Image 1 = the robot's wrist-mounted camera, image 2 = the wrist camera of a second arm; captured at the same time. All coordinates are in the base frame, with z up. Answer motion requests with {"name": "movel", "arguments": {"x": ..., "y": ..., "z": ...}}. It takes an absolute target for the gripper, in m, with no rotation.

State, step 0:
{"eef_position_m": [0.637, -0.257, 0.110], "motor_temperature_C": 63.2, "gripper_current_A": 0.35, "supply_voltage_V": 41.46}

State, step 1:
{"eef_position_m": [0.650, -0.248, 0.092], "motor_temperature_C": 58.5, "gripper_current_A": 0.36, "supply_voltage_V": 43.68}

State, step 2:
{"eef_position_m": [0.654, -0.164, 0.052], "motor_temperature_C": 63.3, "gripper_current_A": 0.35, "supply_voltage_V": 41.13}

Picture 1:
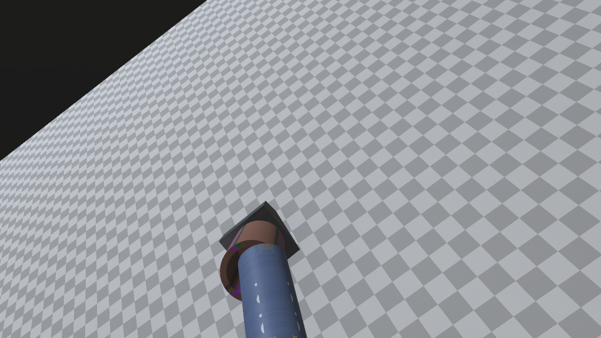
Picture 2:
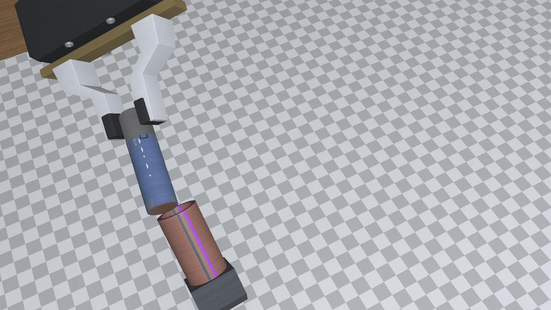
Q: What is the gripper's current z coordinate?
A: 0.052 m

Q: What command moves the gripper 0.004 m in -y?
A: {"name": "movel", "arguments": {"x": 0.654, "y": -0.168, "z": 0.052}}

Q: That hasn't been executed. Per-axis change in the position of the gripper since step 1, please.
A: [0.004, 0.084, -0.040]
